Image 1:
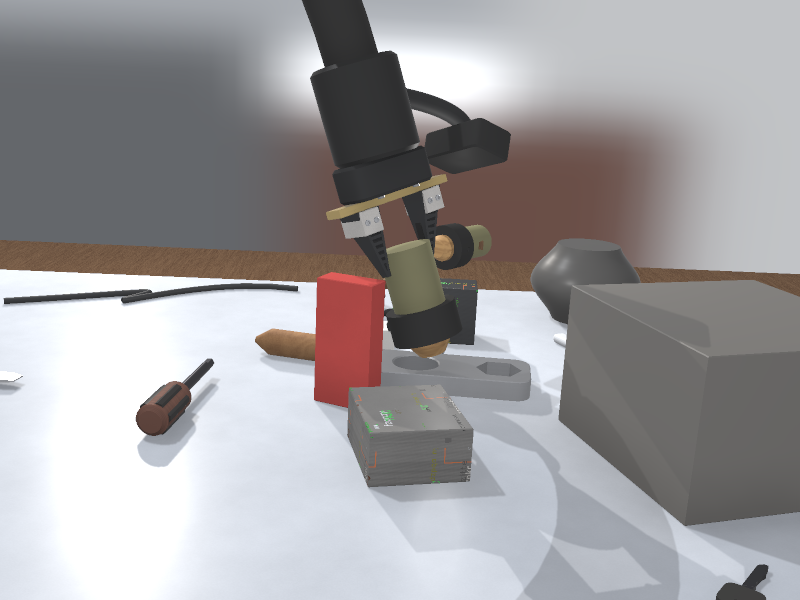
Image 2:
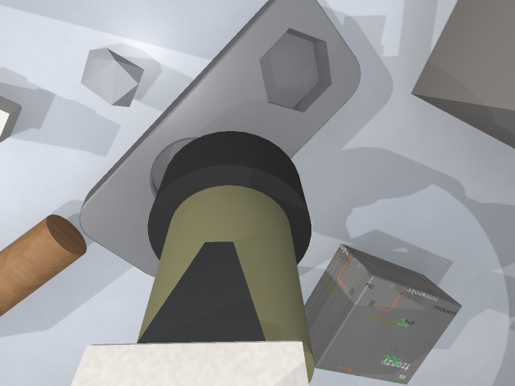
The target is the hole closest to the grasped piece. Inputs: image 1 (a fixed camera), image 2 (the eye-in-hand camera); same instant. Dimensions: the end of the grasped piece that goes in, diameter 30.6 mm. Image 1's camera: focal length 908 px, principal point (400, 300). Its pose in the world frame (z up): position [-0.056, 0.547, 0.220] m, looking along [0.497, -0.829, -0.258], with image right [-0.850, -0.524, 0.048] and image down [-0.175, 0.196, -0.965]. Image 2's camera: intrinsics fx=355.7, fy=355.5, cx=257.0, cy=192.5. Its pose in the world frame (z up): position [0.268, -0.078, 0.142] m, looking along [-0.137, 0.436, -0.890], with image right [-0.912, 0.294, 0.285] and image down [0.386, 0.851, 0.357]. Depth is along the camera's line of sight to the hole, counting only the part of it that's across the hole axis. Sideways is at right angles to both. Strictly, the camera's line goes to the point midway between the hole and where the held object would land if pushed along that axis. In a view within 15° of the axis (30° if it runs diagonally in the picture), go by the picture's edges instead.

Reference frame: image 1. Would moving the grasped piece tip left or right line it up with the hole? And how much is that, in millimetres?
left, 12.3 mm
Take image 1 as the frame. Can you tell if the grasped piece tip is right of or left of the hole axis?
right
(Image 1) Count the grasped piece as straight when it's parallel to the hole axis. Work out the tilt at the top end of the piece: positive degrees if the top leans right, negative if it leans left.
-18°
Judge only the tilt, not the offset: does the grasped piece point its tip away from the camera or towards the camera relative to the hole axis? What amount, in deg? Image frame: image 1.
towards, 3°
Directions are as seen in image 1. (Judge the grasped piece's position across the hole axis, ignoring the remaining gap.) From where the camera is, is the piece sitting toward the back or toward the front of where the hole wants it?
front
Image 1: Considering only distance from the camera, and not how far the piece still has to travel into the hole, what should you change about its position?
Move it farther from the camera
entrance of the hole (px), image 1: (416, 362)
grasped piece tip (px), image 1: (432, 353)
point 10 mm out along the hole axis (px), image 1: (416, 349)
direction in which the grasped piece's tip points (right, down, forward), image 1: [0.26, 0.95, 0.19]
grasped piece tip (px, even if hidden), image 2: (233, 177)
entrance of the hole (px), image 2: (194, 179)
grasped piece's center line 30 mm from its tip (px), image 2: (231, 222)
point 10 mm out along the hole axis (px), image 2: (197, 187)
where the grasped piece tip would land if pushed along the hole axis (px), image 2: (227, 169)
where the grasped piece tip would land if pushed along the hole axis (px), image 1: (431, 366)
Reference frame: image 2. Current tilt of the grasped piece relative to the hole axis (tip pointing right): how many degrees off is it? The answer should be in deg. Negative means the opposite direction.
18
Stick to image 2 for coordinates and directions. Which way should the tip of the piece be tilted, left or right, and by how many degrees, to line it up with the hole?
Left, 18 degrees
